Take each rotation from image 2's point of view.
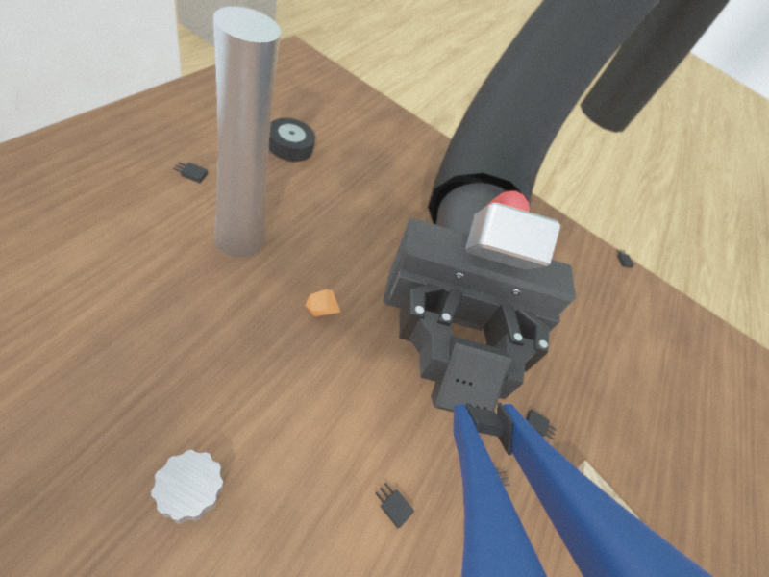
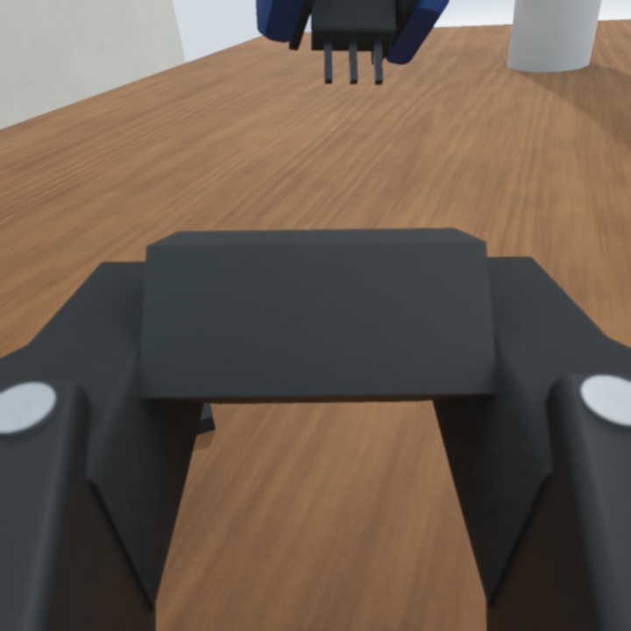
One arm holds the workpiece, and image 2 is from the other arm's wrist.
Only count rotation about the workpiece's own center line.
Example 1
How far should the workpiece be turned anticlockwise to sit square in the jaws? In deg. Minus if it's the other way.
-13

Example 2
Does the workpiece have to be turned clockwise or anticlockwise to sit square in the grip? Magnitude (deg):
13° clockwise
